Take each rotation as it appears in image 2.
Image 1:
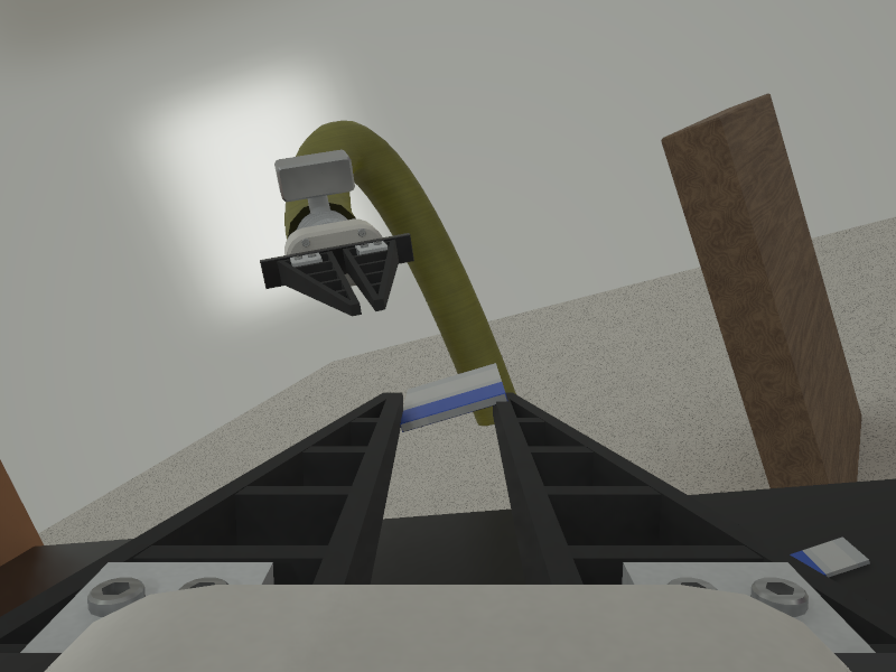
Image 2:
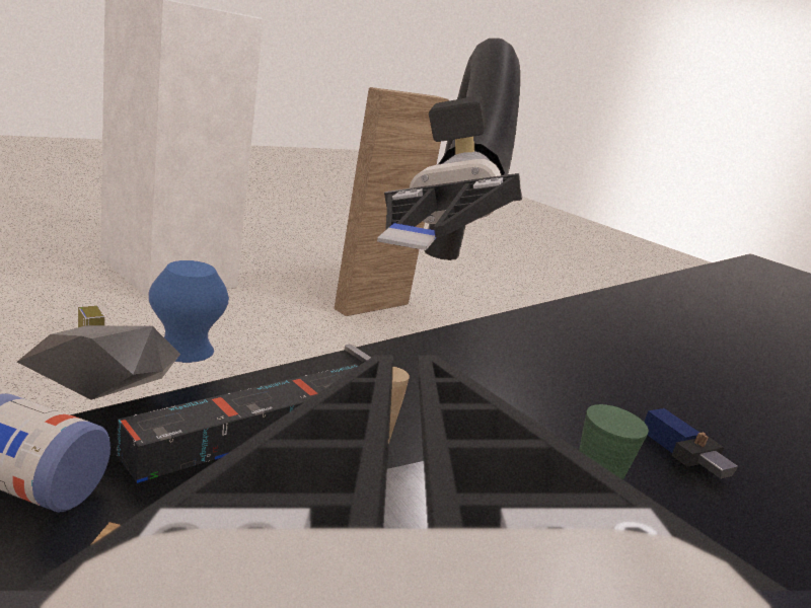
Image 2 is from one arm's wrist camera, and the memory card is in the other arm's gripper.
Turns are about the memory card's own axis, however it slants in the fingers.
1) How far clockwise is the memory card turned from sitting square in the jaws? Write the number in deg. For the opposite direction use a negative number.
17
